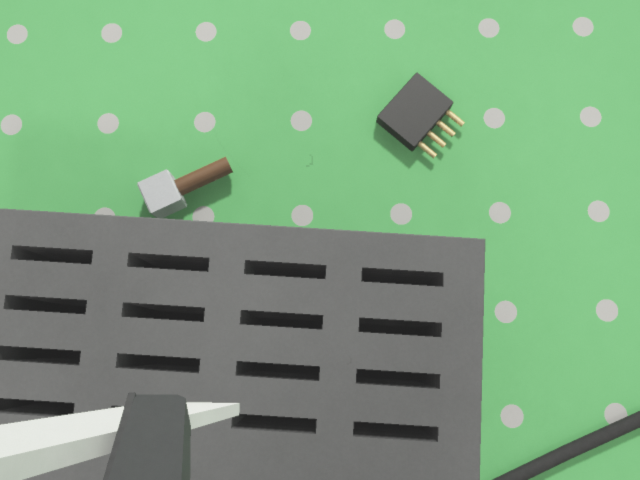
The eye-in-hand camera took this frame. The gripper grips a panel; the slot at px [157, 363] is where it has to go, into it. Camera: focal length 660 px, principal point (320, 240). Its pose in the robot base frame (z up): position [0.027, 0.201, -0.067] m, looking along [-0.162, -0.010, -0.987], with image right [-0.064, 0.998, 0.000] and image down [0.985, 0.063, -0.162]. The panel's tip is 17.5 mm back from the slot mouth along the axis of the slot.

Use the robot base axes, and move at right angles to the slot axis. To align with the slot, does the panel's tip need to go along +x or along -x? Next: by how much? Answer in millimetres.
8 mm -x
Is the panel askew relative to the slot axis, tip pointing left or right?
Right
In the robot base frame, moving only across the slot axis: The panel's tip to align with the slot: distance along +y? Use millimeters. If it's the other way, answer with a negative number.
-13
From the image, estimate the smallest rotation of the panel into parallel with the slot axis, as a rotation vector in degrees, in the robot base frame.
[-8, 1, 0]
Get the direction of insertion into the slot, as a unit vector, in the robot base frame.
[0.00, 0.00, -1.00]
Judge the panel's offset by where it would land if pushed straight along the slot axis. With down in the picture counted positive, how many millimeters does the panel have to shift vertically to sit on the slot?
-9 mm
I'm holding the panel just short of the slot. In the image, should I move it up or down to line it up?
up
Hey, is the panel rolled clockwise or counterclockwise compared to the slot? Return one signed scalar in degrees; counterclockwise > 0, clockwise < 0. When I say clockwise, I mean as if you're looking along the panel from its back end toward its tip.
4
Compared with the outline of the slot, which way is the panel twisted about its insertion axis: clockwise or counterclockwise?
It's twisted counterclockwise.
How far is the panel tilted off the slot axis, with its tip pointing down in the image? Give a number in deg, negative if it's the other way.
1
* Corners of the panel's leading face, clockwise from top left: (152, 402), (239, 402), (239, 414), (152, 413)
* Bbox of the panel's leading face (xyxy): [152, 402, 239, 414]
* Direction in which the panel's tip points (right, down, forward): [0.14, 0.18, 0.97]
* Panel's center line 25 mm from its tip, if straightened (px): (167, 422)
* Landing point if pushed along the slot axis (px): (209, 401)
